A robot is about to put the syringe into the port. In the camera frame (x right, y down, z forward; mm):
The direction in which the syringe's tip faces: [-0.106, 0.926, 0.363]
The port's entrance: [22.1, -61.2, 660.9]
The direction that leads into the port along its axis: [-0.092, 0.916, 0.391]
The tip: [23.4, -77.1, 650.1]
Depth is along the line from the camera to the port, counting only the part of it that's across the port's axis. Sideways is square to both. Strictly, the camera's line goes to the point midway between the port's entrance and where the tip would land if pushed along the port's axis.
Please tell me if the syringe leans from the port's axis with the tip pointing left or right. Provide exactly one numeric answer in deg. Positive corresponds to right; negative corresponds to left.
-1
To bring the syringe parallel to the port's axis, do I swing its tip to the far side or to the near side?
far side
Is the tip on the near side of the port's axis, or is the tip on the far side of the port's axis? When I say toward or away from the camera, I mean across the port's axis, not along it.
near side
